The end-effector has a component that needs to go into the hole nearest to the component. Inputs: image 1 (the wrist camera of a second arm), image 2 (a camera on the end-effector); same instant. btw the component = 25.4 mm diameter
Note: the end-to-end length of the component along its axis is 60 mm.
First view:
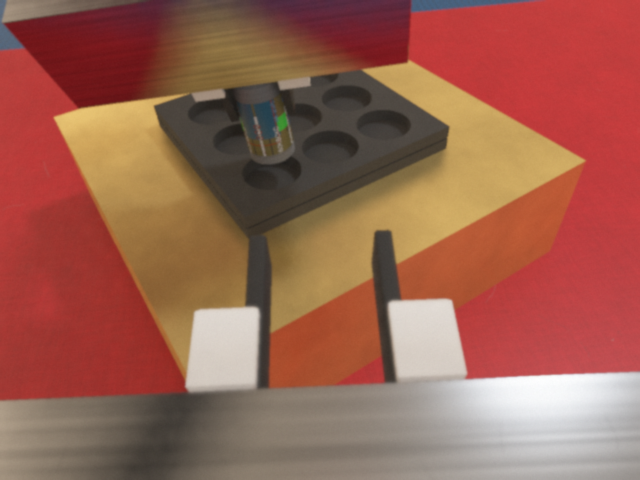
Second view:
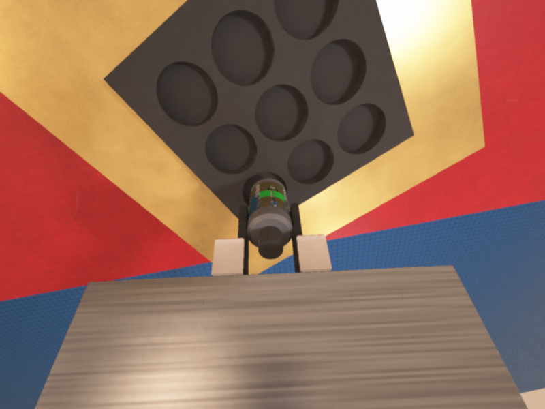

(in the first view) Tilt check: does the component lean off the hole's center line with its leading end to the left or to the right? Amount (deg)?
right, 5°
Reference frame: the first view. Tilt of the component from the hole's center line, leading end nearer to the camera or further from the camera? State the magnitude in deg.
nearer, 2°
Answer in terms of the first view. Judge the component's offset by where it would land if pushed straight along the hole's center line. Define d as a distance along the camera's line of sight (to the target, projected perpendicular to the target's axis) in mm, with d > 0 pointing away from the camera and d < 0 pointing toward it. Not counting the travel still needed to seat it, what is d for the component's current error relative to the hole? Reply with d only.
3.9
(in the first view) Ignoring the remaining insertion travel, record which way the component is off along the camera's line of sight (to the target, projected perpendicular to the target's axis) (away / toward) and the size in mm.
Away, 3.9 mm
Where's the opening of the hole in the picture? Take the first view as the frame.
[271, 170]
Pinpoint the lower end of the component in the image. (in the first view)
[273, 153]
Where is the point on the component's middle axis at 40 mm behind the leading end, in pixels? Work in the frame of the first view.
[257, 89]
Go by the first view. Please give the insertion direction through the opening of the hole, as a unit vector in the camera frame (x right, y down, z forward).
[0.04, 0.71, 0.71]
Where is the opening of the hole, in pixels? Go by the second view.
[264, 192]
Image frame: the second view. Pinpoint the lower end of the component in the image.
[268, 193]
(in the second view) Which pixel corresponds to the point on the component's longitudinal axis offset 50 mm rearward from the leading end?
[270, 236]
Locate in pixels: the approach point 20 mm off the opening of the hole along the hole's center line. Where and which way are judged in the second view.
[267, 206]
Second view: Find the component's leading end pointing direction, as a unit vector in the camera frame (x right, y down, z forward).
[-0.03, -0.52, 0.86]
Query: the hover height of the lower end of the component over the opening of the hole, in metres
0.0088 m
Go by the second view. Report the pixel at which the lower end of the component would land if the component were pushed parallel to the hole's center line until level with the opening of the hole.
[267, 187]
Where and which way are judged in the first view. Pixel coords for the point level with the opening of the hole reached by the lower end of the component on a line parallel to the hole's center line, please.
[275, 166]
